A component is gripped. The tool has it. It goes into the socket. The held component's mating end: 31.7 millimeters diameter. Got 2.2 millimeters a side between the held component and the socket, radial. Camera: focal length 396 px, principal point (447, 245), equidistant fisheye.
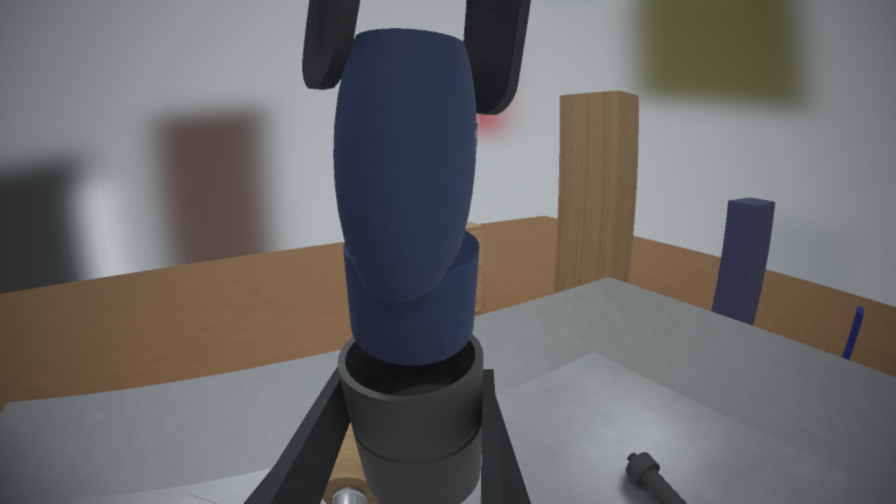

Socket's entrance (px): (409, 353)
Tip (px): (412, 327)
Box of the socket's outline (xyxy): [345, 321, 475, 395]
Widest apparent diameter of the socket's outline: 131 px
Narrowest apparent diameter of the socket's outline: 74 px
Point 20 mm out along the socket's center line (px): (404, 288)
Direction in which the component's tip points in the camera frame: [-0.03, 0.92, 0.40]
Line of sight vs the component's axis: 55°
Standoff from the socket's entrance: 9.4 mm
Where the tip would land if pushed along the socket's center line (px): (414, 357)
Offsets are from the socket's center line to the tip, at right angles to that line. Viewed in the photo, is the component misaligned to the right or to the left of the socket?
Right
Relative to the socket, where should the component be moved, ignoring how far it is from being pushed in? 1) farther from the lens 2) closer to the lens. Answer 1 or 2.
1
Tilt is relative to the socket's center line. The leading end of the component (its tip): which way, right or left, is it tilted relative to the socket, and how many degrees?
Left, 3°
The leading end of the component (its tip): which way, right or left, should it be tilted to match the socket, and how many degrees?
Right, 3°
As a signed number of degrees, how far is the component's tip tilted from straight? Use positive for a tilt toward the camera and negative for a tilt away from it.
-5°
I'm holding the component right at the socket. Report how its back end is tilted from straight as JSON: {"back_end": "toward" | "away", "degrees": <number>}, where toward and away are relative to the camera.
{"back_end": "toward", "degrees": 5}
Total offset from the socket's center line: 2.4 mm
